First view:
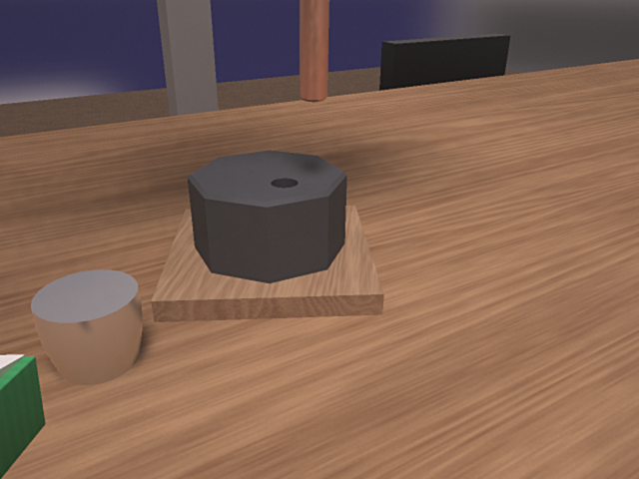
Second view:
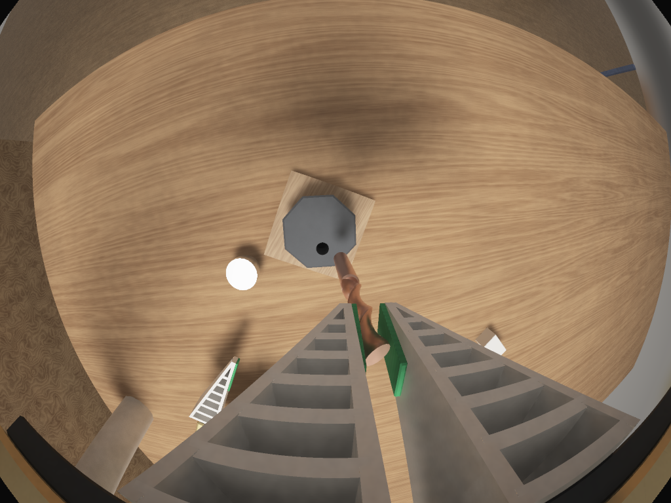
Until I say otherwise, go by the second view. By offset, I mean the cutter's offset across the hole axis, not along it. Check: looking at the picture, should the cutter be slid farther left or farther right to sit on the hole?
Farther left

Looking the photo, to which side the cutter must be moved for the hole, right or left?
Left
